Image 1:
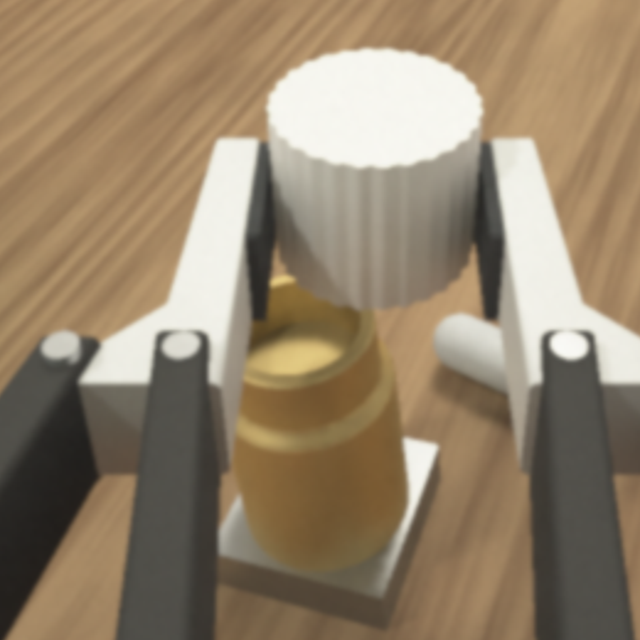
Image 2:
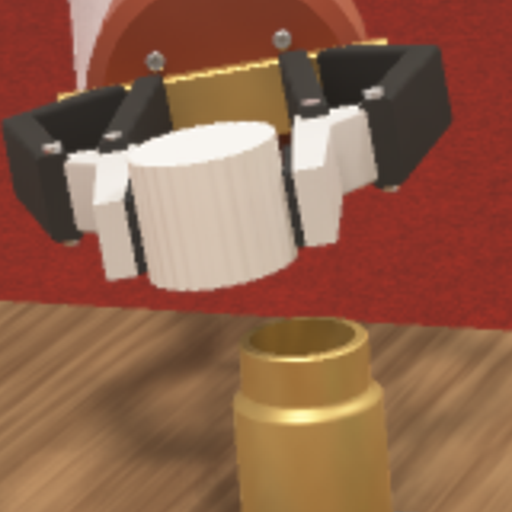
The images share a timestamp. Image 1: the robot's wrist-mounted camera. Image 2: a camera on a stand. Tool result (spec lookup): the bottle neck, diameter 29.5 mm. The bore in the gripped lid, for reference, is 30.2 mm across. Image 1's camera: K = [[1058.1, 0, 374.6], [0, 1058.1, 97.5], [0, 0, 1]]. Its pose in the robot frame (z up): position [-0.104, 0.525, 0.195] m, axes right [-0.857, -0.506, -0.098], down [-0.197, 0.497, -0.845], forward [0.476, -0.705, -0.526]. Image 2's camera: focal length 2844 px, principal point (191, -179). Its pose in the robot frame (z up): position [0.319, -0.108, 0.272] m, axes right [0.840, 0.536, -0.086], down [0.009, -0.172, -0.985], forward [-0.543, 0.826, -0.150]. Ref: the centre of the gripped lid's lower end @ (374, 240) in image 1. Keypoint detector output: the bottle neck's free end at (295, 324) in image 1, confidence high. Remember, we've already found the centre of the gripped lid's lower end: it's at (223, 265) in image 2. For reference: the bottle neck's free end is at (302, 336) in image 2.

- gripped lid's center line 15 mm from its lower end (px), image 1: (374, 171)
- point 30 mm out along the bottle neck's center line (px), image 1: (271, 194)
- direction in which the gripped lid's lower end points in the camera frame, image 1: [0.00, 0.84, 0.54]
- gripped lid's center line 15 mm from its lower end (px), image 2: (211, 201)
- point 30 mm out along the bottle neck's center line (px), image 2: (292, 208)
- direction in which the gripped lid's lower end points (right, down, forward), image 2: [0.18, 0.98, 0.12]
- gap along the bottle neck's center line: 18.1 mm
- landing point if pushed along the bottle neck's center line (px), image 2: (230, 342)
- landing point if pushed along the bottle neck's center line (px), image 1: (384, 317)

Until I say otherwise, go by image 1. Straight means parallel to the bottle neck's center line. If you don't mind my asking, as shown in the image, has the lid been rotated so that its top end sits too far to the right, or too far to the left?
Its top end sits 5° too far to the right.

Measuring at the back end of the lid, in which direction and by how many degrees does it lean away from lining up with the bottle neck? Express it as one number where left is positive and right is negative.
-5°

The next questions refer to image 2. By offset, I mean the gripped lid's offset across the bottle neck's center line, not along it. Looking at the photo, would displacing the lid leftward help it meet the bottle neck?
No

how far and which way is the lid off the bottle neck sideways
16.4 mm left

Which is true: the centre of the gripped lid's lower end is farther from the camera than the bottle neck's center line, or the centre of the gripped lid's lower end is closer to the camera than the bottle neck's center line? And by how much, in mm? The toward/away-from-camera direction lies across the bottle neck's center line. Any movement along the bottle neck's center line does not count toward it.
0.4 mm farther

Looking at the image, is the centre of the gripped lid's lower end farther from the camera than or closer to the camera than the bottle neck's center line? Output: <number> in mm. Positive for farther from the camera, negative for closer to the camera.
0.4
